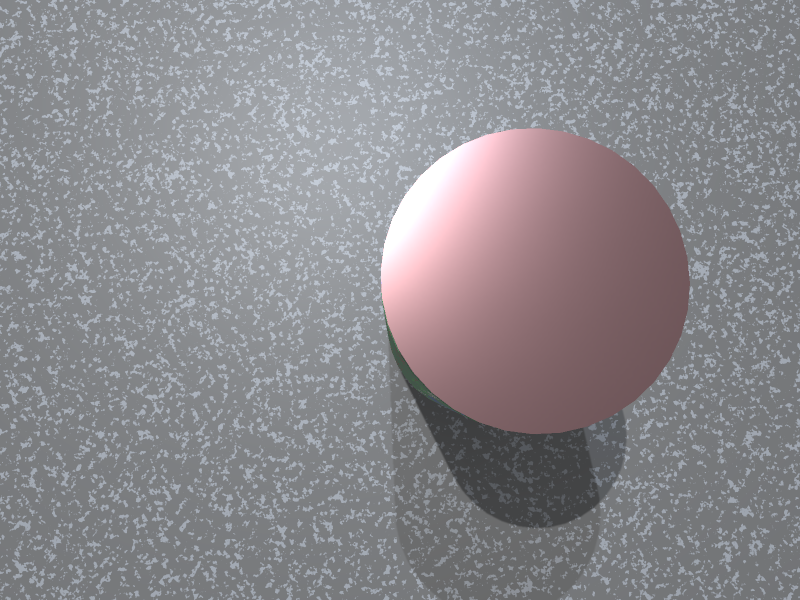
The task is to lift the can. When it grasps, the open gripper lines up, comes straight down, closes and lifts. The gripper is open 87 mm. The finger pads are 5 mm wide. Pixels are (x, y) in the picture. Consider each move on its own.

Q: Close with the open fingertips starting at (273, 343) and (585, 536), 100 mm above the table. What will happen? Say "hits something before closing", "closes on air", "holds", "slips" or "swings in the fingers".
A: closes on air

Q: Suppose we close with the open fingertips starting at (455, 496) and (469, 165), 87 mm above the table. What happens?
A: It's held firmly, and lifts cleanly.

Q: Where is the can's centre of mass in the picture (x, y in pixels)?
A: (494, 308)

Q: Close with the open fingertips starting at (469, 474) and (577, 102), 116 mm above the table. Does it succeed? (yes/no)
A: yes

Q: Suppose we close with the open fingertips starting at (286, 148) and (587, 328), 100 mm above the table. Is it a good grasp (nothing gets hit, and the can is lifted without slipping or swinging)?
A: No.

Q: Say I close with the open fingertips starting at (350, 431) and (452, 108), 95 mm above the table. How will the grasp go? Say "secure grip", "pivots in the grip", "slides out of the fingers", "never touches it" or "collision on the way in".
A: slides out of the fingers

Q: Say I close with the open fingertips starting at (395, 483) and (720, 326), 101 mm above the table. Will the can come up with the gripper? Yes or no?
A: No

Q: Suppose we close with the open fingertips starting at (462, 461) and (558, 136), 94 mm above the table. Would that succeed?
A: Yes.

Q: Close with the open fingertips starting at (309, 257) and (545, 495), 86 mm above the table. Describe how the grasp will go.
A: It slips out as the fingers close.

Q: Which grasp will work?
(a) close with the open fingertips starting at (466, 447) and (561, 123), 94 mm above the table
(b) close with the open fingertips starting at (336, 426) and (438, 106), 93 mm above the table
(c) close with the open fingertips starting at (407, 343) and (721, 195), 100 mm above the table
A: (a)
